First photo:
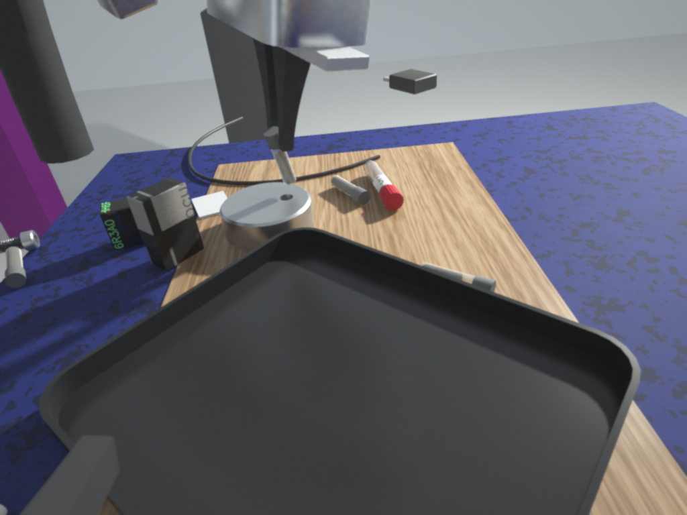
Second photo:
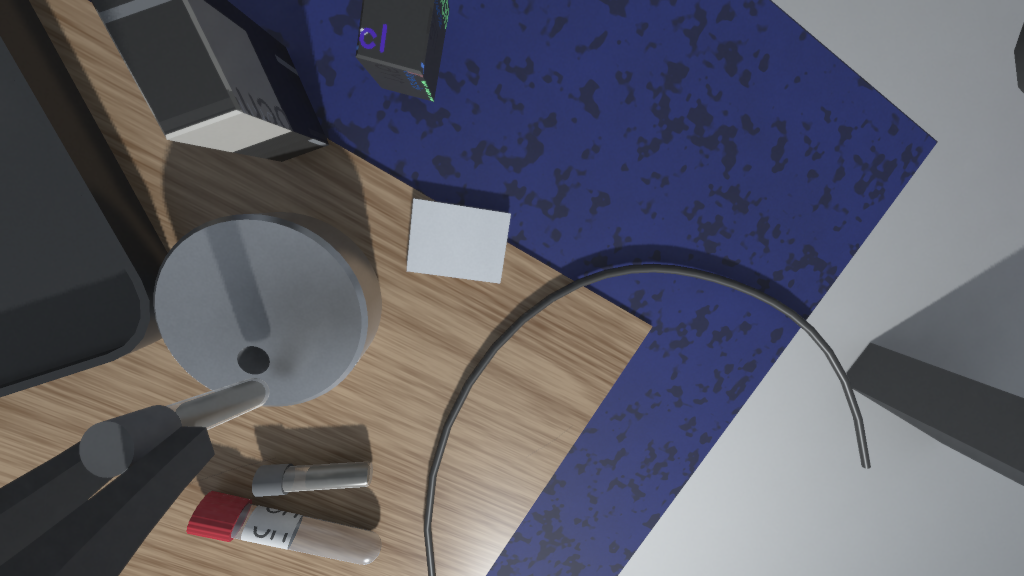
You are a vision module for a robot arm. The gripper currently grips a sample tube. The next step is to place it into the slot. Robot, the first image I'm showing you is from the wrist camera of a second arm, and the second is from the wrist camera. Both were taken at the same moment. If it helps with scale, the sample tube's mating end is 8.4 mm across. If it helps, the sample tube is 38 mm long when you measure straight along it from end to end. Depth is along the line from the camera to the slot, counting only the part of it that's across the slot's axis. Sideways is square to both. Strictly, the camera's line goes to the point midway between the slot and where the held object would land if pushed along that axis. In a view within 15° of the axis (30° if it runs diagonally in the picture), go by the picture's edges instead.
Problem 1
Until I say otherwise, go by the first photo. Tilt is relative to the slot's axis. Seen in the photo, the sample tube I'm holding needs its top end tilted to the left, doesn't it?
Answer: No
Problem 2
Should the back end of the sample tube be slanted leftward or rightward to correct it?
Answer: It should be slanted rightward.
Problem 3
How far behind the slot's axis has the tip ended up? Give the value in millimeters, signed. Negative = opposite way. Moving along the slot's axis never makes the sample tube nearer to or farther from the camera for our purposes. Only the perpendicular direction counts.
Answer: +6.1
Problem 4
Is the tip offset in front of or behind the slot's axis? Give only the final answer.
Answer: behind
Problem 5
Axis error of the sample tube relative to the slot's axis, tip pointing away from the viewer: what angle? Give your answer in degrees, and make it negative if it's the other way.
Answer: +11.5
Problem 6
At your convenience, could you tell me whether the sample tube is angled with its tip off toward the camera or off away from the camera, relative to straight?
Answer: Away
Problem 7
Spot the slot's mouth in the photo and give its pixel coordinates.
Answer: [286, 197]
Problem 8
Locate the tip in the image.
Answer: [290, 181]
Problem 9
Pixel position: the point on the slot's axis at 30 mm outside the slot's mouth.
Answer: [279, 153]
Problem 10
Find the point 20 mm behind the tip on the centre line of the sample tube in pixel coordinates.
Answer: [280, 156]
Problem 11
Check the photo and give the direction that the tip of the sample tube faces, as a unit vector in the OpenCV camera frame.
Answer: [0.21, 0.66, 0.72]
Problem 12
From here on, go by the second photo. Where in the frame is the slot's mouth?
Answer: [253, 360]
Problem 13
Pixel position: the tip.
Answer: [256, 391]
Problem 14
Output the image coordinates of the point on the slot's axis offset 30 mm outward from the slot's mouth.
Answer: [175, 417]
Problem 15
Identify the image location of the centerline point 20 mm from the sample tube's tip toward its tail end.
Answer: [194, 415]
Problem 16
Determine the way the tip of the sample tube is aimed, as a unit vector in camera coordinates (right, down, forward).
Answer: [0.02, 0.01, 1.00]
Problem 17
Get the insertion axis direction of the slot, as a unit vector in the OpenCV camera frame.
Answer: [-0.09, -0.23, 0.97]
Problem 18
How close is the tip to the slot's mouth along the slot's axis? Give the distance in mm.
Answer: 7.6 mm
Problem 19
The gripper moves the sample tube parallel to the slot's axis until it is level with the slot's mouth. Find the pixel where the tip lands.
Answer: [270, 379]
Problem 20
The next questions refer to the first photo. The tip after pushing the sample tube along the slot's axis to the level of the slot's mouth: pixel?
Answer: [291, 192]
